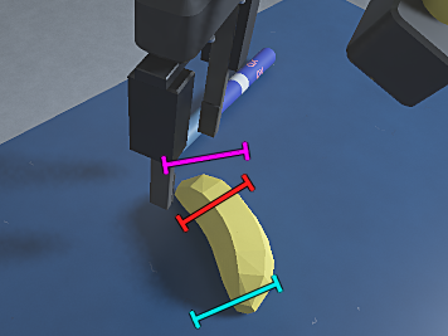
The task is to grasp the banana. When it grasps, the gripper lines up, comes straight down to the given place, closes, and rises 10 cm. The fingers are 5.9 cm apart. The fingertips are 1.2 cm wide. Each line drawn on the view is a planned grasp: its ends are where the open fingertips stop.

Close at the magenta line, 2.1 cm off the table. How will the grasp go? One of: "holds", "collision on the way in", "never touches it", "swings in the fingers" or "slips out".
never touches it
